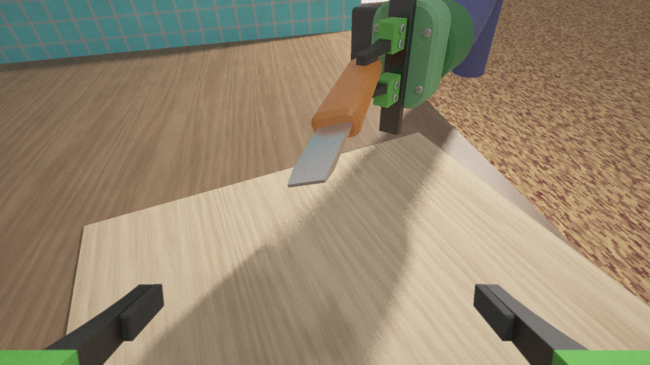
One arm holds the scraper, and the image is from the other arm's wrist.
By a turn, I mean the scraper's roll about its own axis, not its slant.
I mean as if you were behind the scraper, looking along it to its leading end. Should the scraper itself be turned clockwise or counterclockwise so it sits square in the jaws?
Counterclockwise
